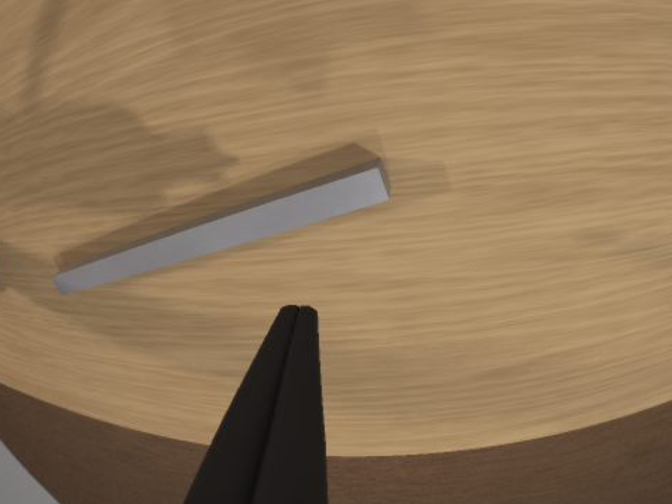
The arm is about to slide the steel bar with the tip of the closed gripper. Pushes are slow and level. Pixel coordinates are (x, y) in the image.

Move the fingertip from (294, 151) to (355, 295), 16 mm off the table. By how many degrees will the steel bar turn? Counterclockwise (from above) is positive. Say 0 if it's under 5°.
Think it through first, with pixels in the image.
In the image, it goes mostly down.
The center of mass is at (174, 244). Projected to the push's height, it's at (169, 248).
The push's line passes right of the center of mass.
Pushing down, right of the center of mass, turns it clockwise.
Answer: -23
